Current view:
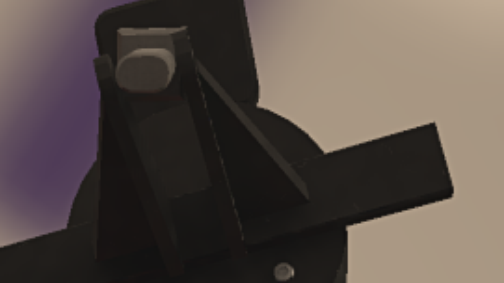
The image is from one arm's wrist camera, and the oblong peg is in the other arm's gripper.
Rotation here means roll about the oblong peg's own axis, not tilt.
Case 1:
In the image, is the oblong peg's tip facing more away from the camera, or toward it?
Toward
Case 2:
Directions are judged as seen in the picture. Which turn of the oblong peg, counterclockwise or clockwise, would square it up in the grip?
Counterclockwise
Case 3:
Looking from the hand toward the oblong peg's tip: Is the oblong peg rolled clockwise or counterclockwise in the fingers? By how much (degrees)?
Counterclockwise, 16 degrees
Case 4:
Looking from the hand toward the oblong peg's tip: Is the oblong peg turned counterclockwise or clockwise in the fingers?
Counterclockwise
